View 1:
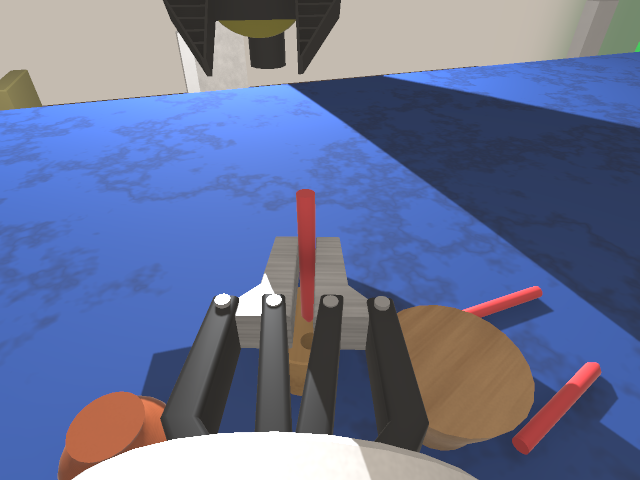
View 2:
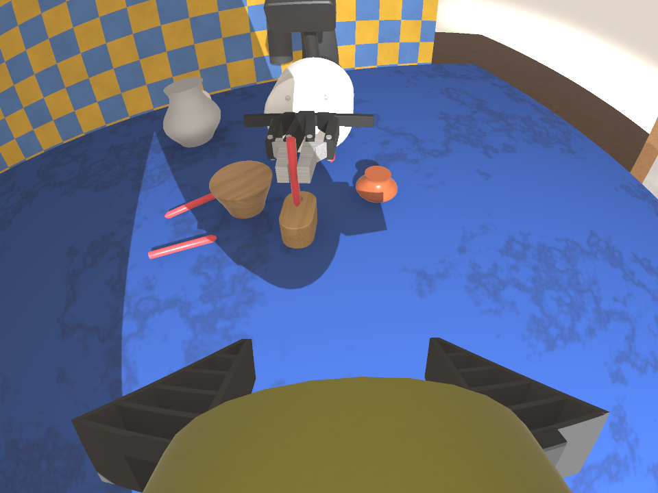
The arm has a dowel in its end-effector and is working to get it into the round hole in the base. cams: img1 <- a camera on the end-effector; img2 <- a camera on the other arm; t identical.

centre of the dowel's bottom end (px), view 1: [309, 320]
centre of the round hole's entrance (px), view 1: [310, 340]
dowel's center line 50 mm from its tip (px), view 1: [306, 222]
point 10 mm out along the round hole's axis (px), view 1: [310, 324]
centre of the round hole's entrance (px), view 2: [297, 199]
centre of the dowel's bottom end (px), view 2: [297, 205]
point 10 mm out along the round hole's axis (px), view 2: [296, 189]
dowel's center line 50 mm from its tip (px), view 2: [291, 153]
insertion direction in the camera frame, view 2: [0.02, 0.66, 0.75]
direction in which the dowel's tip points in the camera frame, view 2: [0.01, 0.65, 0.76]
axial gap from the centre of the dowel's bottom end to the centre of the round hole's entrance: 1 mm
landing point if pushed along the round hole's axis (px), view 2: [297, 207]
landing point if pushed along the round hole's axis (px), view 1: [309, 322]

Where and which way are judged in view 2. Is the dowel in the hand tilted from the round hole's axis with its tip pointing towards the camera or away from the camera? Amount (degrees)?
away, 1°

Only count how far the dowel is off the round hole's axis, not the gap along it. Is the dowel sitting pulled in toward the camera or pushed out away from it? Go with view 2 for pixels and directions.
Pulled in toward the camera, 10 mm.
